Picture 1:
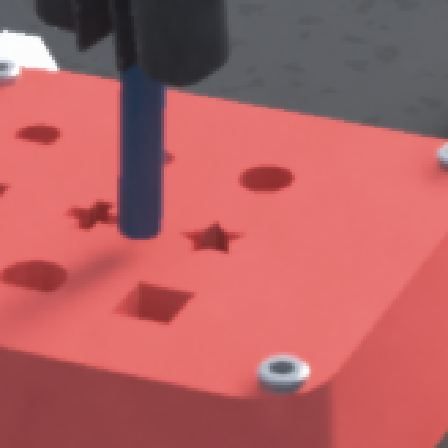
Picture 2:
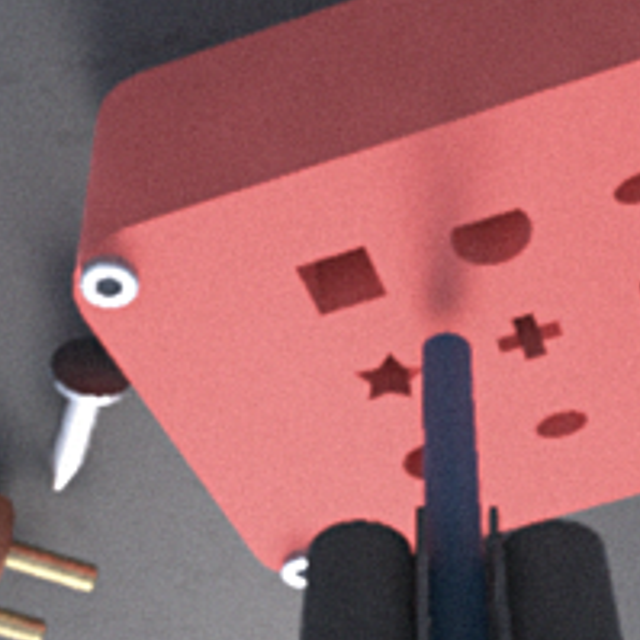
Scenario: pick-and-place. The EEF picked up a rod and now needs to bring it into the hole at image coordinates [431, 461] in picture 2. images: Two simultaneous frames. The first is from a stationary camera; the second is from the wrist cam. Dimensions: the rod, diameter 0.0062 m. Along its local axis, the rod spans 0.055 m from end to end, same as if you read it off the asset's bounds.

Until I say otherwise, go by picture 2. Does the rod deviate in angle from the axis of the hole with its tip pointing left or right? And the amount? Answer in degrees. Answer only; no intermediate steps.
6° right
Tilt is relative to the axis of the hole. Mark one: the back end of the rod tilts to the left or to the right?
left
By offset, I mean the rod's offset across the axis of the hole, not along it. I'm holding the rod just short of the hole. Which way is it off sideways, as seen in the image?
Right.
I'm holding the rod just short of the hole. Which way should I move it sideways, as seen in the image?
Left.
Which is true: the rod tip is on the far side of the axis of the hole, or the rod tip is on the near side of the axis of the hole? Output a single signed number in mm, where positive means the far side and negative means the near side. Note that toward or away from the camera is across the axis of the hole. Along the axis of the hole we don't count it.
-23.6
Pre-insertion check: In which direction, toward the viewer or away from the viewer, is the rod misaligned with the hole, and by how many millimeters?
Toward the viewer, 23.6 mm
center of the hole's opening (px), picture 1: (266, 178)
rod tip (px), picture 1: (140, 227)
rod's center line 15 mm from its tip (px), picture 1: (142, 134)
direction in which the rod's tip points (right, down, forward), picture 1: [-0.04, 0.84, 0.54]
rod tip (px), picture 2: (446, 350)
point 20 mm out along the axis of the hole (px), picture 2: (451, 587)
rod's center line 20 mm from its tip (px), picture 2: (451, 481)
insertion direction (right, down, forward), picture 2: [-0.10, -0.67, 0.74]
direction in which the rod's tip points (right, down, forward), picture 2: [0.00, -0.67, 0.74]
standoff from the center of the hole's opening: 2.5 mm
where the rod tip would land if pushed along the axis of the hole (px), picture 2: (443, 335)
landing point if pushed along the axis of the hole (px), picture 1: (141, 244)
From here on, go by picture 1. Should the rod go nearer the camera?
No
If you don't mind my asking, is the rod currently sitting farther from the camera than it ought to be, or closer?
closer
